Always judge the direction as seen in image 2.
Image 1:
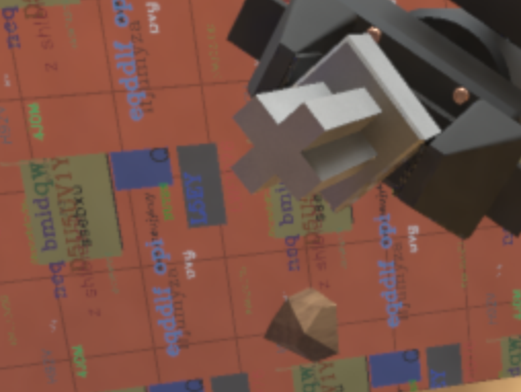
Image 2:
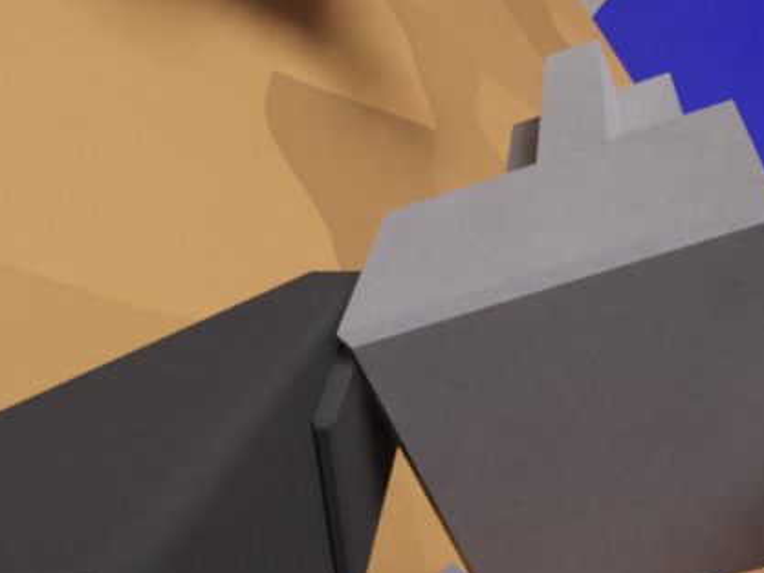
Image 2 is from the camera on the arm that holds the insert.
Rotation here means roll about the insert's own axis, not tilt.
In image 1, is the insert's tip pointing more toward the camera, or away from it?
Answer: Toward
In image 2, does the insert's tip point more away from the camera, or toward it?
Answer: Away
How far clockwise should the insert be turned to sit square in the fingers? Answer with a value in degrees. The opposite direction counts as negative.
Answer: 19
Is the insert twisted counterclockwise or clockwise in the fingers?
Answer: Counterclockwise
